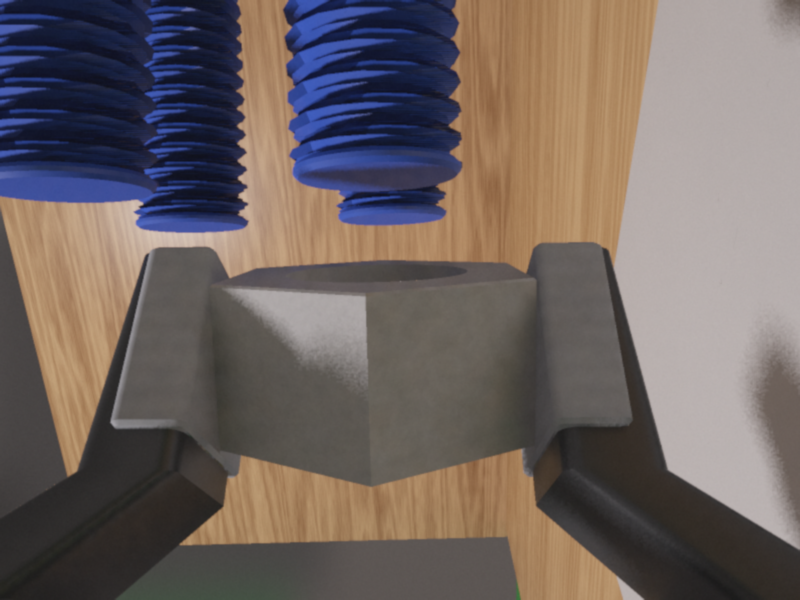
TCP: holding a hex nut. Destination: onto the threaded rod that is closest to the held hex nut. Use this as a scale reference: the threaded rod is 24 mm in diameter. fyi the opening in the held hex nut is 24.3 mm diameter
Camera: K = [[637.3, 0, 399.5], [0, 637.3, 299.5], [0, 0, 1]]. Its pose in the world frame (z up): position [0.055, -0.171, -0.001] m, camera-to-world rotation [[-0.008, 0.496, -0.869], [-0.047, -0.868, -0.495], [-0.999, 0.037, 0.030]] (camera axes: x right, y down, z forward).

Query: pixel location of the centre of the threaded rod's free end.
(377, 178)
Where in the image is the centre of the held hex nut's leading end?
(377, 272)
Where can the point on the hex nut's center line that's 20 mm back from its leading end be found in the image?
(381, 415)
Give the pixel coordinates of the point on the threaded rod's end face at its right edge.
(456, 175)
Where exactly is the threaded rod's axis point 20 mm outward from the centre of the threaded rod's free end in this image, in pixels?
(383, 324)
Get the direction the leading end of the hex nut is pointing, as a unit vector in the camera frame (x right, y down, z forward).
[-0.02, -0.99, -0.14]
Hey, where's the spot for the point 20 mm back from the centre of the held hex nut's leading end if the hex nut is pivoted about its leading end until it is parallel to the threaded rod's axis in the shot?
(382, 420)
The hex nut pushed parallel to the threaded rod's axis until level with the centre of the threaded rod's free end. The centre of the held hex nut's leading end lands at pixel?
(373, 176)
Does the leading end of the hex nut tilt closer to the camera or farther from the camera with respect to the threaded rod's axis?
closer
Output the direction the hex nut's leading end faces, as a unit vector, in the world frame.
[-0.37, 0.93, -0.02]
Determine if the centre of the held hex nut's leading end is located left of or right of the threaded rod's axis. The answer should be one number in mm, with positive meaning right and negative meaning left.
-0.6
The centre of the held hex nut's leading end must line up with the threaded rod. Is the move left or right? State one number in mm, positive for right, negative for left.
0.6
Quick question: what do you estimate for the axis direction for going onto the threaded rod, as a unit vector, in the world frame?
[-0.49, 0.87, 0.00]
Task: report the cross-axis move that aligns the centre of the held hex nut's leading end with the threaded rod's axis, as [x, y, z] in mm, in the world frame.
[-1.6, -0.9, -0.4]
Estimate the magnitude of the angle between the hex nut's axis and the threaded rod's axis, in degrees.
7°
